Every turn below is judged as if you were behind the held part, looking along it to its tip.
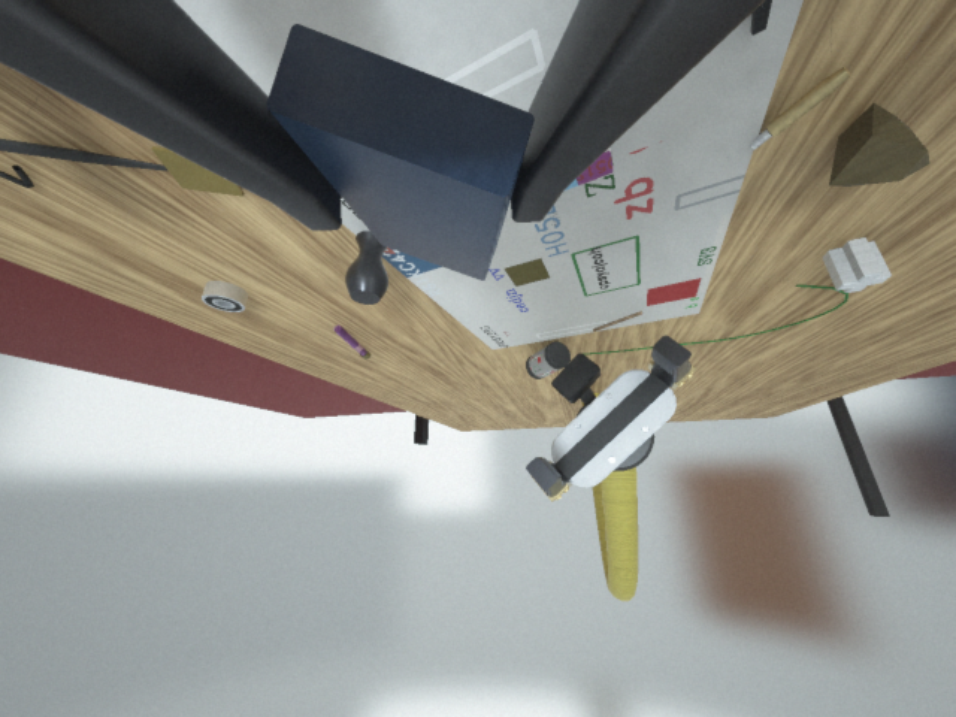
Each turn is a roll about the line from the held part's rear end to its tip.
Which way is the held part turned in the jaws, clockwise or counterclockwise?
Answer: clockwise
